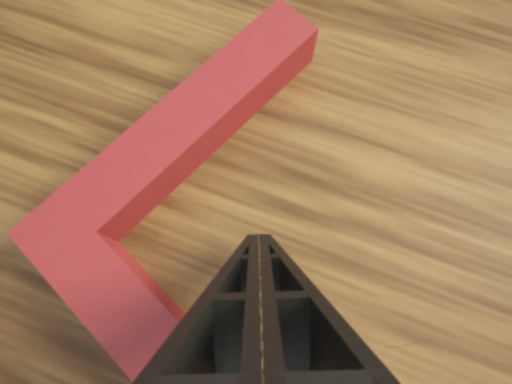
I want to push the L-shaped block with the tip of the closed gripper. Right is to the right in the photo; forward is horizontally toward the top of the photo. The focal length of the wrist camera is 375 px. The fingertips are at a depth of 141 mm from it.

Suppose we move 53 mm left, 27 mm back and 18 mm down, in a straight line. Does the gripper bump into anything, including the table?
Yes.
